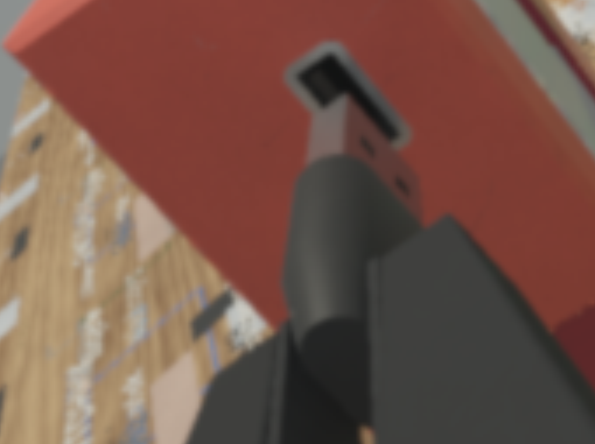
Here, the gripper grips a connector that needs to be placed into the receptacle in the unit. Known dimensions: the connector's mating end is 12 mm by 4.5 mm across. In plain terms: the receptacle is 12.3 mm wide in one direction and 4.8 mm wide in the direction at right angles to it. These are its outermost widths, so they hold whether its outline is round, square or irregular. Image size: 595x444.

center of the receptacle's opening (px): (348, 105)
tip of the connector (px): (366, 148)
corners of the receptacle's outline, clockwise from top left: (293, 75), (331, 49), (402, 135), (365, 159)
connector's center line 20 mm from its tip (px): (364, 280)
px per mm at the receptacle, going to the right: 9.8
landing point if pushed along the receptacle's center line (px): (365, 124)

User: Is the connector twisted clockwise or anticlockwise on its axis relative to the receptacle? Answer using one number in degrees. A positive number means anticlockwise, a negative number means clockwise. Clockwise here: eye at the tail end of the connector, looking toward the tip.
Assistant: 2

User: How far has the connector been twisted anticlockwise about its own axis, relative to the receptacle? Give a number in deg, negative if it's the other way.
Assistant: 2

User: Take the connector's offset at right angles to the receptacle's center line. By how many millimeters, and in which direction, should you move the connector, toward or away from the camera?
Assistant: 2 mm toward the camera
